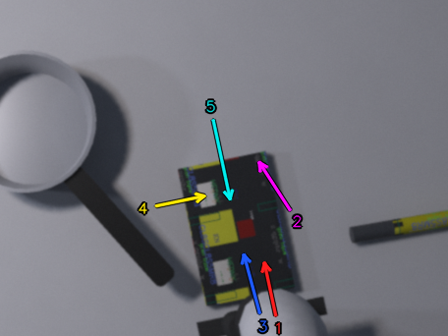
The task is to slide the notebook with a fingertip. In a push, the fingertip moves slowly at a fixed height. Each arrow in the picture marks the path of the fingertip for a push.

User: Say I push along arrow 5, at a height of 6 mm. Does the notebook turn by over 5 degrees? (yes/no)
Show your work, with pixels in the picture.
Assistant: The push goes from [213, 120] to [230, 198].
In the picture, it goes mostly down.
The center of mass is at [235, 228].
The push's line passes through the center of mass.
Pushing down, through the center of mass, slides it with almost no turn.
Answer: no
